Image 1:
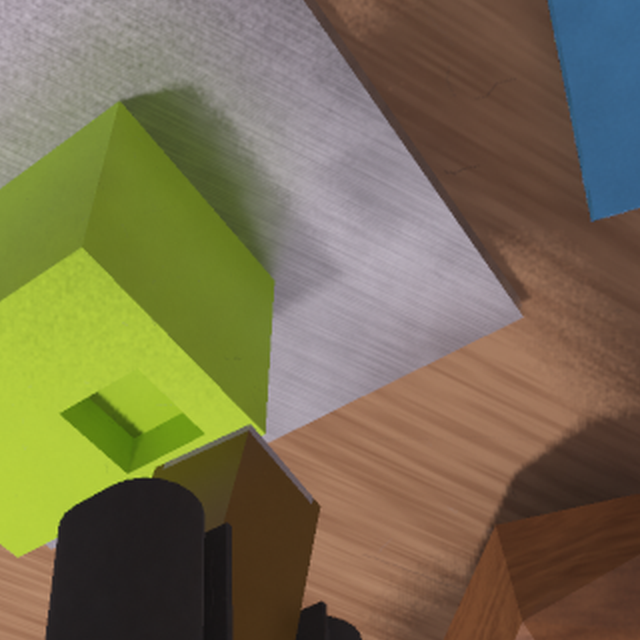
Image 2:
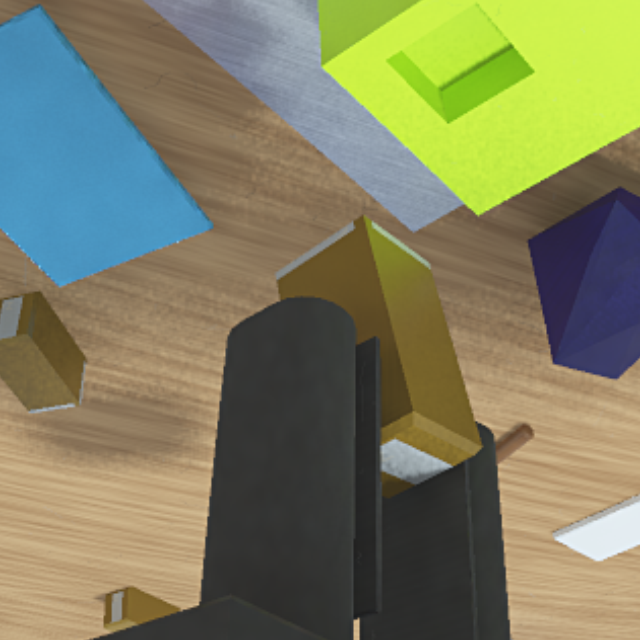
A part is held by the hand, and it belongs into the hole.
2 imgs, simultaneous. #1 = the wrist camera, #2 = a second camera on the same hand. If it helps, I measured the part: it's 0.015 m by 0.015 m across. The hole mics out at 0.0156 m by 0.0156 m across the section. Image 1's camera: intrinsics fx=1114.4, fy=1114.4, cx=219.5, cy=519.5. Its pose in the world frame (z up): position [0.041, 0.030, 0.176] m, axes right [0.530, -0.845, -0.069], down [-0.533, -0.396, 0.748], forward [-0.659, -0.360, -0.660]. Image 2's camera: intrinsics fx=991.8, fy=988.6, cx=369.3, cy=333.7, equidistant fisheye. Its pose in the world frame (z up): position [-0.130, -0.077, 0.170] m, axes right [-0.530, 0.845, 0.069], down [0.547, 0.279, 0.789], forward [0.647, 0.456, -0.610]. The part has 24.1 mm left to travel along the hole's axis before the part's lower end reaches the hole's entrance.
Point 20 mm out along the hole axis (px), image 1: (114,524)
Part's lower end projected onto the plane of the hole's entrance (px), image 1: (249,356)
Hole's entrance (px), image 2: (461,66)
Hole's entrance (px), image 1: (132,424)
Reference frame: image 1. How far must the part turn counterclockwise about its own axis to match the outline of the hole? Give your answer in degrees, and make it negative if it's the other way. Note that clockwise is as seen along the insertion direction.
0
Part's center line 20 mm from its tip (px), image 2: (381,386)
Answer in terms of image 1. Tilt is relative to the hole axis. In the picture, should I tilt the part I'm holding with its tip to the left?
Yes
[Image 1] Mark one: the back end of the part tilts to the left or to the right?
left
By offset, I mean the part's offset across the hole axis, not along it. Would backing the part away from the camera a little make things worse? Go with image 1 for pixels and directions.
No
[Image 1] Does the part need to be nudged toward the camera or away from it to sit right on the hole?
Away from it
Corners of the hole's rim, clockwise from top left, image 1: (58,413), (137,368), (205,434), (127,474)
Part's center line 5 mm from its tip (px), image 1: (231,508)
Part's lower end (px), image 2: (351,261)
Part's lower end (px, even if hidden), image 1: (239,481)
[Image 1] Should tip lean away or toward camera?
toward
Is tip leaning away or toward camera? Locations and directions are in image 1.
away
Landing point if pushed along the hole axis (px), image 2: (342,144)
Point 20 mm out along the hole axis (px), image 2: (482,158)
